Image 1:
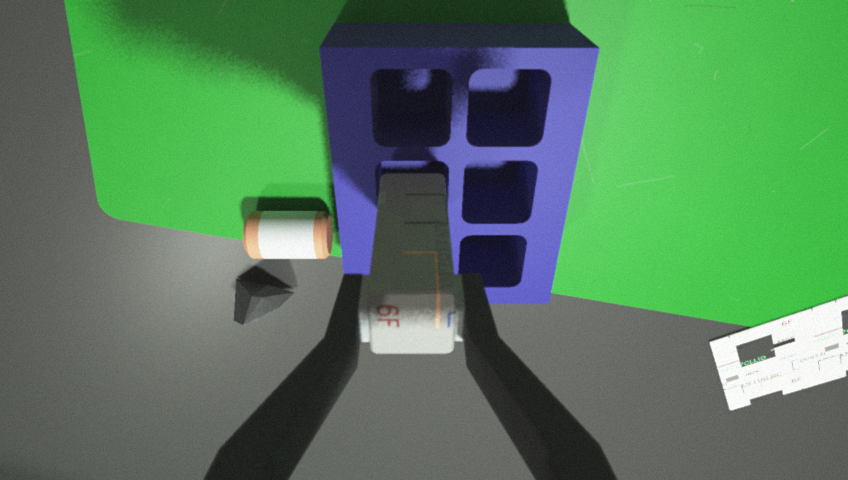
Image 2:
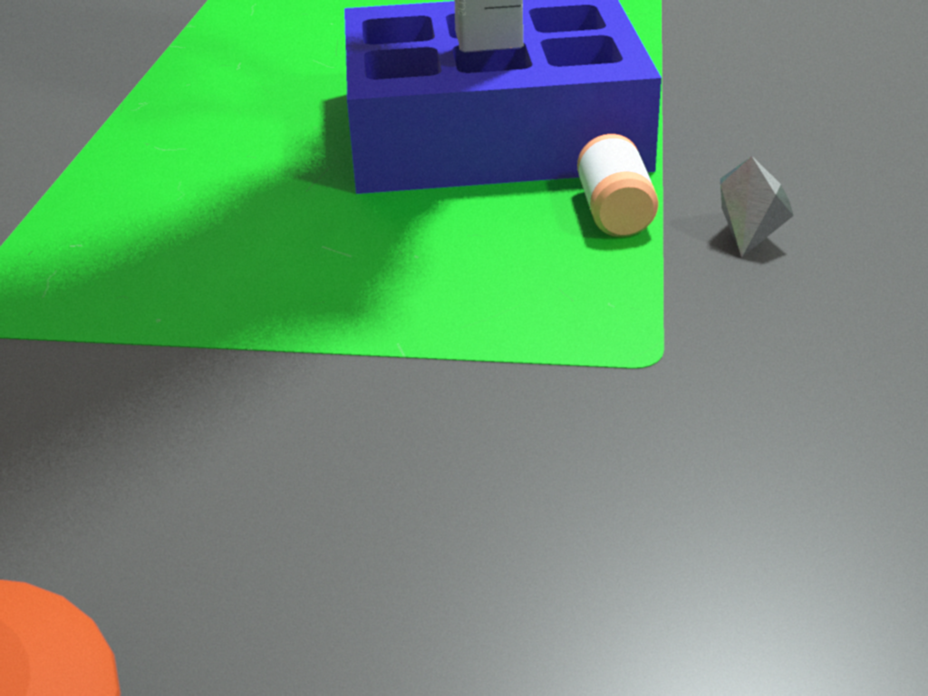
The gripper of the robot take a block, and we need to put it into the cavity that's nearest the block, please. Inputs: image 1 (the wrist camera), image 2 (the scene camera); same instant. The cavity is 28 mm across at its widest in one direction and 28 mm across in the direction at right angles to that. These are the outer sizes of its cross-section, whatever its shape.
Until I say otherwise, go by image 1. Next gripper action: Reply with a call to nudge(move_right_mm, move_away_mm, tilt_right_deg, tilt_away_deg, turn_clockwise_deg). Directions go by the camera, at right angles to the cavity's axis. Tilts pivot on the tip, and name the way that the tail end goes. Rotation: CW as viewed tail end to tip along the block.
nudge(-0.3, 1.0, 0, 0, 0)
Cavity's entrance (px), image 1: [412, 193]
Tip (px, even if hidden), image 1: [413, 200]
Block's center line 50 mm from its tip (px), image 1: [412, 286]
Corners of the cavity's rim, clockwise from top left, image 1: [374, 160], [449, 160], [447, 223], [377, 224]
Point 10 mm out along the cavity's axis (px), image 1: [412, 207]
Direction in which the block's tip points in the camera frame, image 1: [-0.01, -0.57, 0.82]
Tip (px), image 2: [488, 39]
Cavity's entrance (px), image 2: [491, 56]
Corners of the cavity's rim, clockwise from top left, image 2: [451, 45], [524, 40], [534, 68], [457, 74]
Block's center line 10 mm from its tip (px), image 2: [488, 12]
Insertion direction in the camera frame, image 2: [0.04, 0.81, 0.58]
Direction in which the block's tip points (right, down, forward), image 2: [0.04, 0.81, 0.58]
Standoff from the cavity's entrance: 6.7 mm
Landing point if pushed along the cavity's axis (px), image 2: [489, 56]
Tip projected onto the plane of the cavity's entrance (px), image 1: [413, 191]
